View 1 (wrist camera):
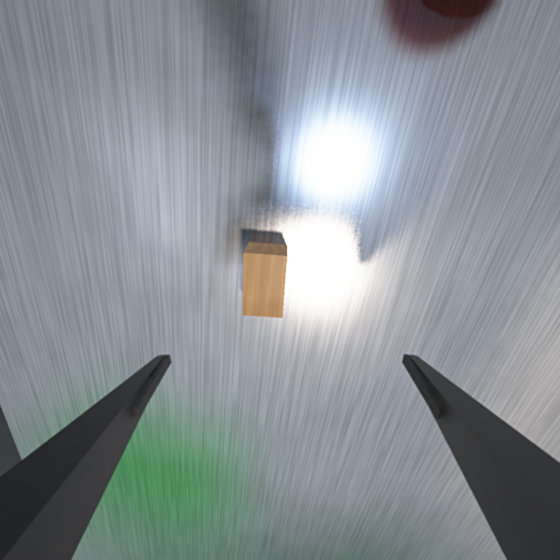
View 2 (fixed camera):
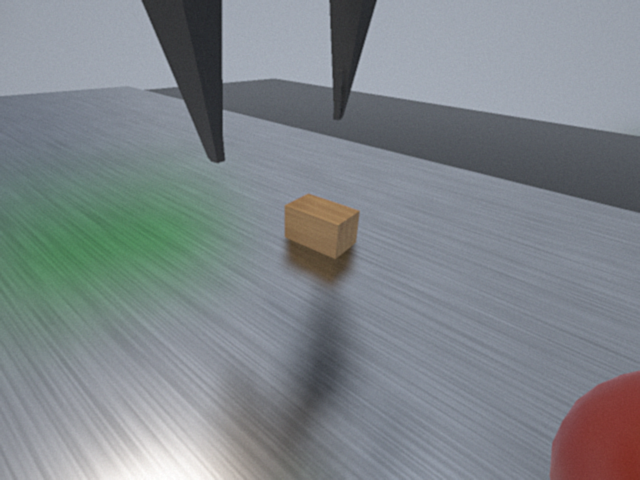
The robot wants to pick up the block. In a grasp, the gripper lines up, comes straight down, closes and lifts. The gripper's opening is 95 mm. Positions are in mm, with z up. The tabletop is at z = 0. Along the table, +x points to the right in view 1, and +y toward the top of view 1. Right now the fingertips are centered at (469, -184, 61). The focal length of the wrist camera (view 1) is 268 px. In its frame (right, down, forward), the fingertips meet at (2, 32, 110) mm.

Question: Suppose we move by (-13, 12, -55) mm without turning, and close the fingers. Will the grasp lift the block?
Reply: Yes

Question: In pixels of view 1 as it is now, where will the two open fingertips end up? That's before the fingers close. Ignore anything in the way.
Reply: (182, 279) and (345, 278)

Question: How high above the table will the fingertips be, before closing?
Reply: 6 mm
